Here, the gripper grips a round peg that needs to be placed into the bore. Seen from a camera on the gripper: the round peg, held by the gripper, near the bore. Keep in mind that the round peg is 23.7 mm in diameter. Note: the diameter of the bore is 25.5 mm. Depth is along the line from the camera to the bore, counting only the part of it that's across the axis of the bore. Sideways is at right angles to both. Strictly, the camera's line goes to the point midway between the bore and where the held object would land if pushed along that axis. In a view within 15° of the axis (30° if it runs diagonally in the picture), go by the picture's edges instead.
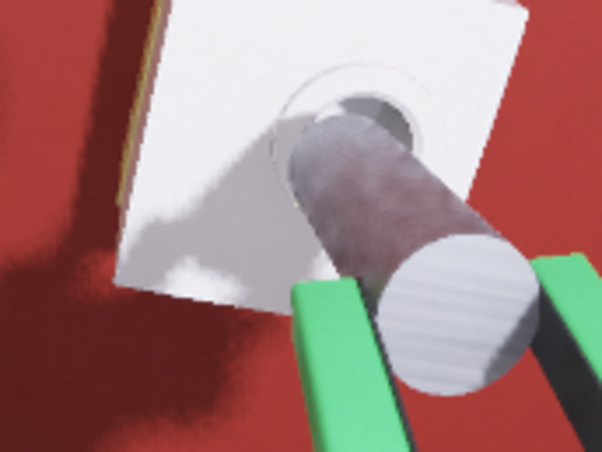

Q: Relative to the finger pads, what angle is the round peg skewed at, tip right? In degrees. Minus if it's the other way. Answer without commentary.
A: -2.9
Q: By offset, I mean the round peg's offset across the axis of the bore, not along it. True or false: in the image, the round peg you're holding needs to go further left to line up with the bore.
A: False
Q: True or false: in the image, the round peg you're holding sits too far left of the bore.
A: True
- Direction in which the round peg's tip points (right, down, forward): [-0.05, -0.31, 0.95]
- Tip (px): x=344, y=168
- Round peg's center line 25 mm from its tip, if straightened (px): x=365, y=223
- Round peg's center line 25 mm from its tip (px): x=371, y=203
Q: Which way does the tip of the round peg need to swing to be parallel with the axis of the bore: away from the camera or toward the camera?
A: Toward
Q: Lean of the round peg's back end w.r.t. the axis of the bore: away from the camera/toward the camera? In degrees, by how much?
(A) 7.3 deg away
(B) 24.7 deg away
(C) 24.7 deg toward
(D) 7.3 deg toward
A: D
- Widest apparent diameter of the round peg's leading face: 113 px
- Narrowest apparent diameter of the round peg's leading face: 107 px
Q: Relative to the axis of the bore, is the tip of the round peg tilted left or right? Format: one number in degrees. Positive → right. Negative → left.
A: -5.7
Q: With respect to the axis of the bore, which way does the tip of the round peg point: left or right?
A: Left
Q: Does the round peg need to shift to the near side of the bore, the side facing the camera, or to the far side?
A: far
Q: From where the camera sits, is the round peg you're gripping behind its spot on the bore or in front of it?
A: In front
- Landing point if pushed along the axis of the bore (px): x=329, y=130
